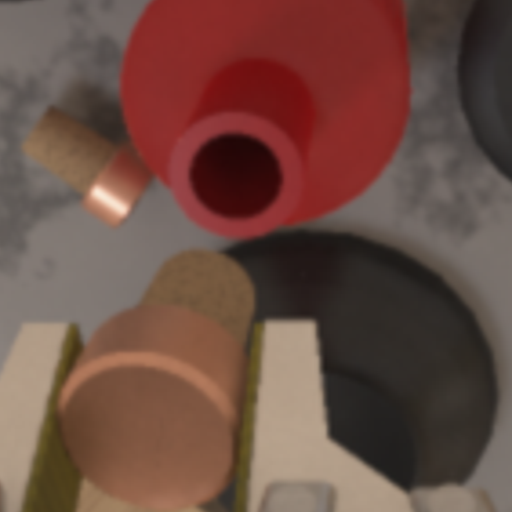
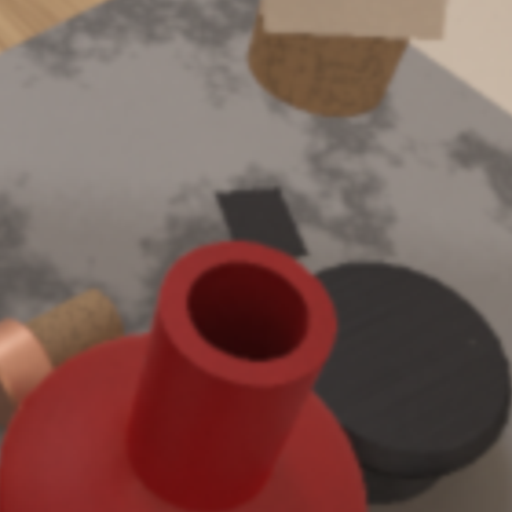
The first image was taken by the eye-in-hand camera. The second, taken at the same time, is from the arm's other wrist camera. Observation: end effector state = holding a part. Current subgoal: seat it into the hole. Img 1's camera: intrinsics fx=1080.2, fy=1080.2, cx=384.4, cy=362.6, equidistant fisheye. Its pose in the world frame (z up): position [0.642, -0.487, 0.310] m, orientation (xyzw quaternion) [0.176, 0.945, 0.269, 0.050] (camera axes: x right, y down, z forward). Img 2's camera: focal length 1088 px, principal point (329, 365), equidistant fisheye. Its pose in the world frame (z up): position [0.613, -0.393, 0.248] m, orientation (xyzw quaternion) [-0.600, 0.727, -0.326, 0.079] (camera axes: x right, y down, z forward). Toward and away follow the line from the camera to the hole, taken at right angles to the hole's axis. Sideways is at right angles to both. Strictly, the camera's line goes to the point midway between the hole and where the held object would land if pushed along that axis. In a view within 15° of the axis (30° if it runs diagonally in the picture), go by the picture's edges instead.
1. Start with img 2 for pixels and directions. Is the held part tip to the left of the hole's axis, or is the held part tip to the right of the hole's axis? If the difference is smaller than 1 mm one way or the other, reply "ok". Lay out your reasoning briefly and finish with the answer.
Tip at (316, 71), hole at (248, 309)
Gap along the axis ≈ 37.6 mm
Pushed straight in, it lands at (234, 307)
Its miss has a component of 14.7 px to the left
Scale that way ≈ 8.2 px/mm
Offset = 14.7 / 8.2 = 1.8 mm
=> left
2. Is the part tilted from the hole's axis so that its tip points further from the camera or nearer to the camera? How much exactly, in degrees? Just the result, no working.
3° nearer
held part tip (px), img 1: (203, 296)
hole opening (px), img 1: (235, 176)
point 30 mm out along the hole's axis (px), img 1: (209, 258)
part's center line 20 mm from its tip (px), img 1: (170, 377)
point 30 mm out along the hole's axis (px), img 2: (314, 131)
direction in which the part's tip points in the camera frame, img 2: [-0.28, 0.61, 0.75]
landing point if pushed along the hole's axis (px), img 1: (237, 187)
